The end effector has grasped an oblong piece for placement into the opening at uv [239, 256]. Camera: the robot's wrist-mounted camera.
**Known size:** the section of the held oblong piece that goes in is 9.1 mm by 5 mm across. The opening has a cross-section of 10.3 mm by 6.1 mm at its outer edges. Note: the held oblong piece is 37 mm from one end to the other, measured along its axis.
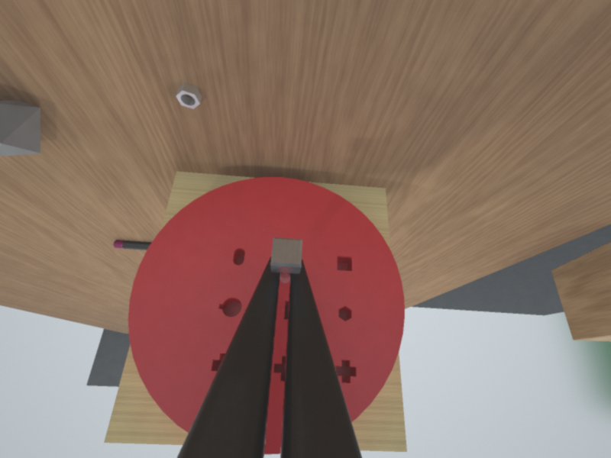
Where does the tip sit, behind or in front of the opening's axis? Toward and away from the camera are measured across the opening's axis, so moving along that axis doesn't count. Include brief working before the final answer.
Tip at (285, 274), opening at (239, 256)
Gap along the axis ≈ 6.1 mm
Pushed straight in, it lands at (285, 278)
Its miss has a component of 29.6 px toward the viewer
Scale that way ≈ 1.71 px/mm
Offset = 29.6 / 1.71 = 17.3 mm
=> In front

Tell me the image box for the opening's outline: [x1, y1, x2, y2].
[233, 248, 244, 265]

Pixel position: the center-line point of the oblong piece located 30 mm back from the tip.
(286, 256)

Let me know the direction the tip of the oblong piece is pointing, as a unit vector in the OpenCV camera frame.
[-0.08, 0.41, 0.91]

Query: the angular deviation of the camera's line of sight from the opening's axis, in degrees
21 deg

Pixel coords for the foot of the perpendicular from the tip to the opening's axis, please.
(237, 252)

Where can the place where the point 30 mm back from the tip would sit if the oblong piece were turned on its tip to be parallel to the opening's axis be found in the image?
(286, 256)

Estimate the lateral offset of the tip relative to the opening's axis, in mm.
28.8 mm
